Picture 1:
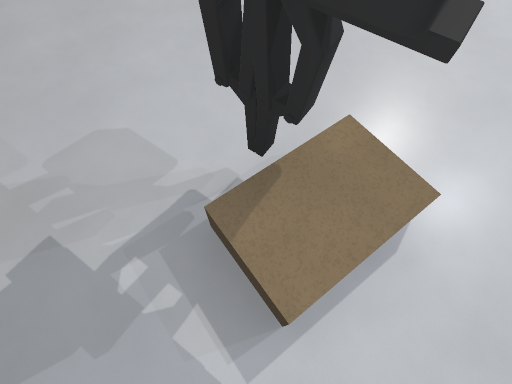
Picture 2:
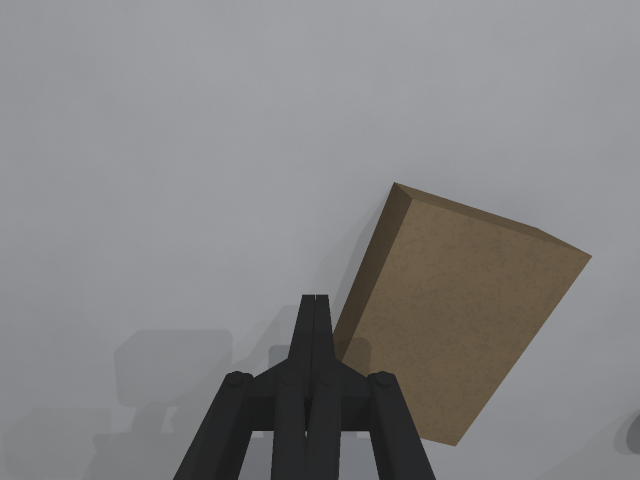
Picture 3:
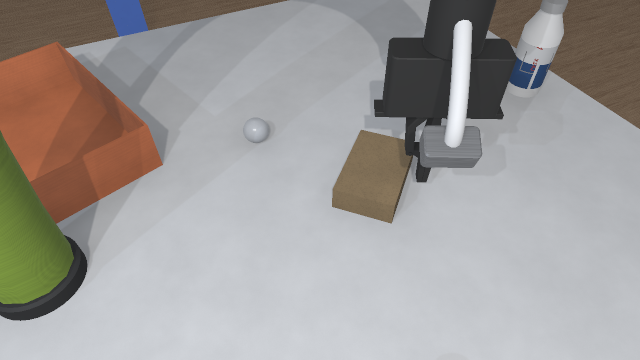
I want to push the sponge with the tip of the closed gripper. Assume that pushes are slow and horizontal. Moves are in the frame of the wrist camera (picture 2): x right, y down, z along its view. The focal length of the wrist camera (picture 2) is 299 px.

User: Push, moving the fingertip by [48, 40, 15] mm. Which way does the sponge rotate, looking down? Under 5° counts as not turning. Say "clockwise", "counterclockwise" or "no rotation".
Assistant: counterclockwise

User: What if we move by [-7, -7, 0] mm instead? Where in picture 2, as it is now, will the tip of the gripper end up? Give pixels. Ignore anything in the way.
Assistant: [299, 290]

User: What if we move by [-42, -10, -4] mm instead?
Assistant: [215, 286]

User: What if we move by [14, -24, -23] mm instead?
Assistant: [355, 253]

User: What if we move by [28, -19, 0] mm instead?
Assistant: [380, 262]

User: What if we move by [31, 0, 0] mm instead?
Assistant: [387, 307]
